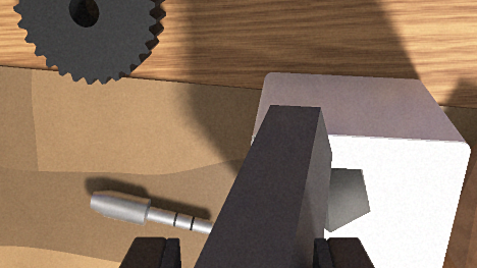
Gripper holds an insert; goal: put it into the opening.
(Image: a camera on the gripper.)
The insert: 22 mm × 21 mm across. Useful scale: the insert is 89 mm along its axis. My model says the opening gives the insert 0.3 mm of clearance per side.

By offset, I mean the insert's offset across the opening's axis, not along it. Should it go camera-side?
No.
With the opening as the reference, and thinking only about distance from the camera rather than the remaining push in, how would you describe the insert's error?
Closer to the camera than the target
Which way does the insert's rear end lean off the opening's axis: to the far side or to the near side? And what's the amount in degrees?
near side, 1°
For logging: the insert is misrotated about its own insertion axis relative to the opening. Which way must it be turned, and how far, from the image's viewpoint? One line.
clockwise 2 degrees
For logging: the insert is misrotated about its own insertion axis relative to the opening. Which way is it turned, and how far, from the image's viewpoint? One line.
counterclockwise 2 degrees
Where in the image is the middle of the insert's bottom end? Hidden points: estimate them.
(293, 139)
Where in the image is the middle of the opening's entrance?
(334, 198)
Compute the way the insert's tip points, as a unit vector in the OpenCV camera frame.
[0.16, -0.50, 0.85]
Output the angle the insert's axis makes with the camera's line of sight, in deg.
19°
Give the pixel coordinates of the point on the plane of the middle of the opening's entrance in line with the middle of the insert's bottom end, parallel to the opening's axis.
(294, 136)
